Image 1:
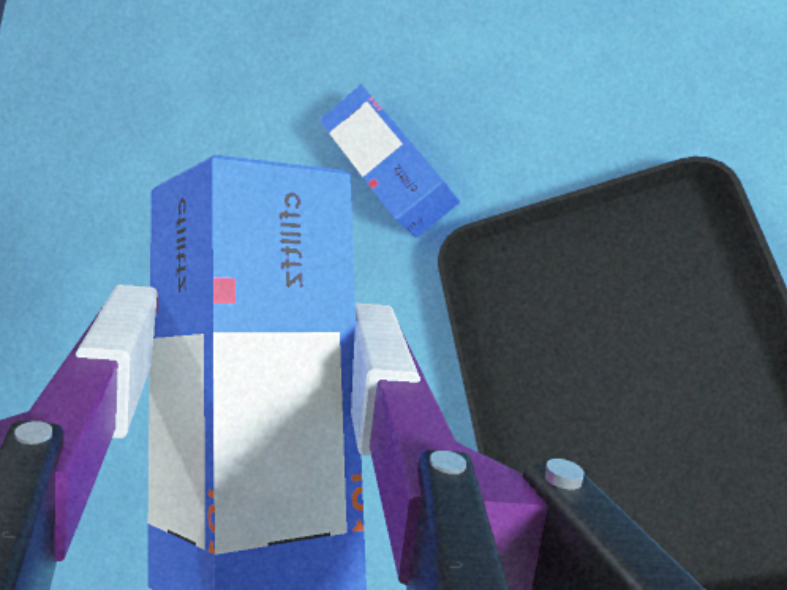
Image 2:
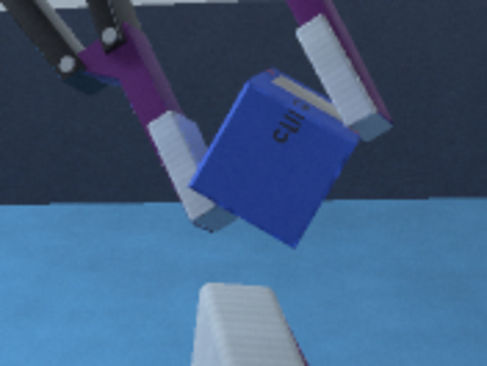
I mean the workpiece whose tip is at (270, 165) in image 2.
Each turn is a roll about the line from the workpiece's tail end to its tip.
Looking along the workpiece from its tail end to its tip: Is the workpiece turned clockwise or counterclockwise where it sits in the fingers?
clockwise
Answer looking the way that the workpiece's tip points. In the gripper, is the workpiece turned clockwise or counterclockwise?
clockwise
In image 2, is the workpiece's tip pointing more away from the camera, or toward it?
toward
